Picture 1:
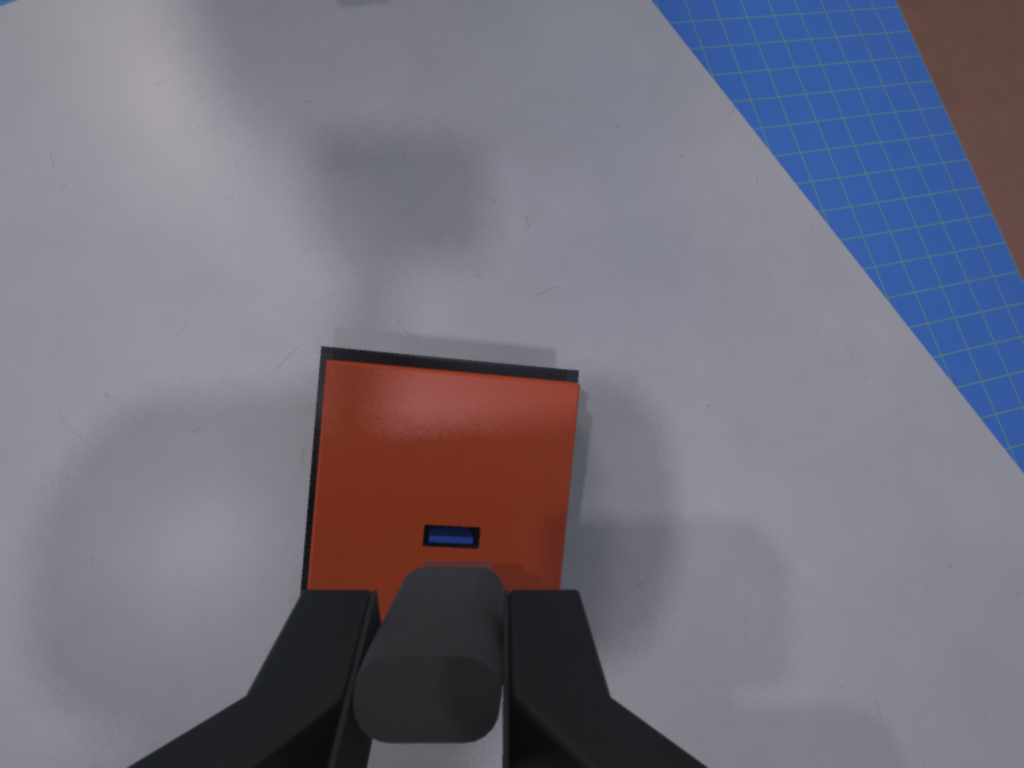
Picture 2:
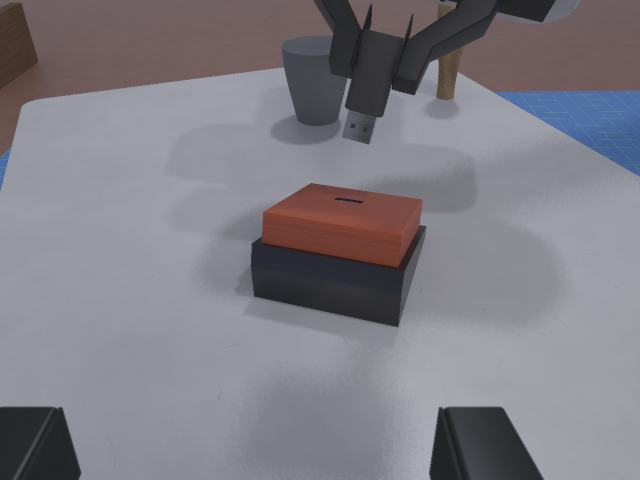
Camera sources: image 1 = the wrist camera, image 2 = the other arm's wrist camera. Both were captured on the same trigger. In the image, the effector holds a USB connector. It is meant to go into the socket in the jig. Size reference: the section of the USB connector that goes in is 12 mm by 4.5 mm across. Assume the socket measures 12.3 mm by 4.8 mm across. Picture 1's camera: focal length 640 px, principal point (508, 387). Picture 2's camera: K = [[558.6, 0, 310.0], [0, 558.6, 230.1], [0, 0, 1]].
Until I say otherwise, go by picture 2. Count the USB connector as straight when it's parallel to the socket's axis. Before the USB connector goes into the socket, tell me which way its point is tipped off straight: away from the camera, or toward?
Away
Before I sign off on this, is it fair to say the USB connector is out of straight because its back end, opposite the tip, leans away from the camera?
No
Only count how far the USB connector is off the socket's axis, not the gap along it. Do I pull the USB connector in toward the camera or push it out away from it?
Push it out away from the camera, 1 mm.
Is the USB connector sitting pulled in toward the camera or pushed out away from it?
Pulled in toward the camera, 1 mm.
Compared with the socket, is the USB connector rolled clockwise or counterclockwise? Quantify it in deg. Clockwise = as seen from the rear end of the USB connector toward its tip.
counterclockwise, 5.3°
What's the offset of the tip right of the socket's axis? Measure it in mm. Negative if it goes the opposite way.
1
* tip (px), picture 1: (458, 572)
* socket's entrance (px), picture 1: (451, 536)
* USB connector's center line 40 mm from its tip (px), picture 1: (430, 683)
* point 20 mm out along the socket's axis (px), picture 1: (459, 566)
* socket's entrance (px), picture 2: (349, 200)
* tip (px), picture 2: (356, 140)
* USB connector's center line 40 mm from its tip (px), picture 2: (381, 42)
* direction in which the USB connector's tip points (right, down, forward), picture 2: [-0.22, 0.91, 0.35]
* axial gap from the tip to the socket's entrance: 27 mm
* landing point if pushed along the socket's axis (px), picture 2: (350, 201)
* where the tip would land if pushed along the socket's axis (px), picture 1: (448, 532)
